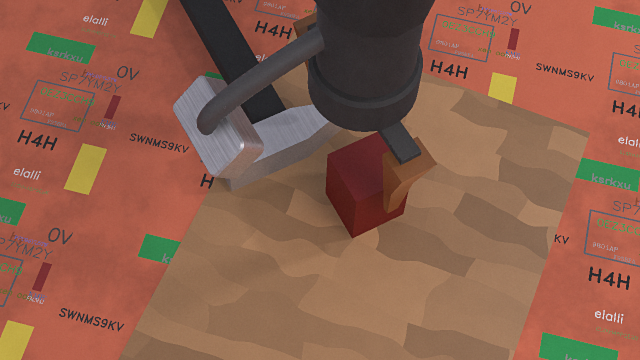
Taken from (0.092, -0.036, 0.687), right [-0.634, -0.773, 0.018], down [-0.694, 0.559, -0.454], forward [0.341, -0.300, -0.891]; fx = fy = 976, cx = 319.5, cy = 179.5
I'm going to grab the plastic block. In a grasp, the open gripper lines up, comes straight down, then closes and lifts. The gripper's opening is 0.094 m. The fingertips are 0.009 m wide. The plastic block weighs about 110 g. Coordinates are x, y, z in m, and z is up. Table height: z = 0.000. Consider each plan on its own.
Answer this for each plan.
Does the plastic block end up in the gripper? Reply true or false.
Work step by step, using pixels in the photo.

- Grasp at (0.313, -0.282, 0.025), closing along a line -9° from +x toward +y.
Open fingertips: (338, 145) and (403, 242)
Their height above the table: 0.025 m
Way in: clear.
The fingers overlap it by 0.039 m from their tips.
Width at the pads: 0.044 m
Once gripped, the pads press on it head-on.
Weight: about 110 g
Center of mass: (366, 185), 0.001 m horizontally from the middle of where it's gripped
The pads can hold that.
Answer: true

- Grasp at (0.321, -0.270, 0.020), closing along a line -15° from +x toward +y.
Open fingertips: (324, 148) and (377, 249)
Their height above the table: 0.020 m
Way in: clear.
The fingers overlap it by 0.043 m from their tips.
Width at the pads: 0.044 m
Once gripped, the pads press on it head-on.
Weight: about 110 g
Center of mass: (366, 185), 0.013 m horizontally from the middle of where it's gripped
The pads can hold that.
Answer: true

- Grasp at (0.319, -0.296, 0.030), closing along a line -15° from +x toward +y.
Open fingertips: (352, 124) and (406, 225)
Their height above the table: 0.030 m
Way in: clear.
The fingers overlap it by 0.033 m from their tips.
Width at the pads: 0.044 m
Once gripped, the pads press on it head-on.
Weight: about 110 g
Center of mass: (366, 185), 0.013 m horizontally from the middle of where it's gripped
The pads can hold that.
Answer: true

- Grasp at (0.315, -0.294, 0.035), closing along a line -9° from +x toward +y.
Open fingertips: (348, 128) and (414, 225)
Their height above the table: 0.035 m
Way in: clear.
The fingers overlap it by 0.029 m from their tips.
Width at the pads: 0.043 m
Once gripped, the pads press on it head-on.
Weight: about 110 g
Center of mass: (366, 185), 0.012 m horizontally from the middle of where it's gripped
The pads can hold that.
Answer: true

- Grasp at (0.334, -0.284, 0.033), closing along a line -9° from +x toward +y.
Open fingertips: (323, 120) and (386, 216)
Their height above the table: 0.033 m
Way in: clear.
The fingers overlap it by 0.030 m from their tips.
Width at the pads: 0.043 m
Once gripped, the pads press on it head-on.
Weight: about 110 g
Center of mass: (366, 185), 0.001 m horizontally from the middle of where it's gripped
The pads can hold that.
Answer: true
